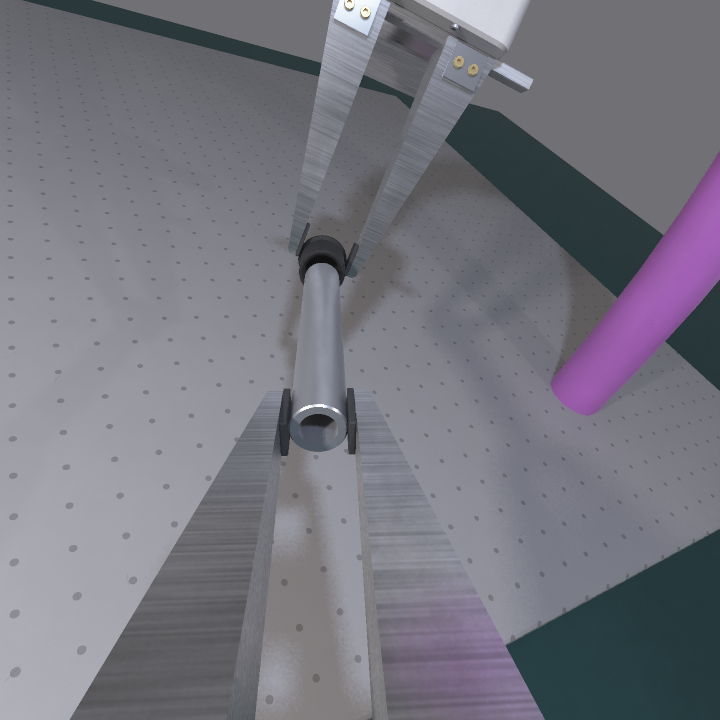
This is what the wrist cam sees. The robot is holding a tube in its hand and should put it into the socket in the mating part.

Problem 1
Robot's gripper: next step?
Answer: It's lined up and straight, so push it straight in.
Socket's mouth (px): (322, 273)
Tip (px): (322, 279)
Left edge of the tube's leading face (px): (304, 278)
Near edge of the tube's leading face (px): (322, 262)
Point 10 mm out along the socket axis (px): (322, 279)
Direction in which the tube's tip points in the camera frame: [-0.06, -0.50, 0.86]
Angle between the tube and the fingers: 0.0°
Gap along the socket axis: 9.4 mm
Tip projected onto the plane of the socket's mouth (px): (322, 273)
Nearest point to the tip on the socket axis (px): (322, 279)
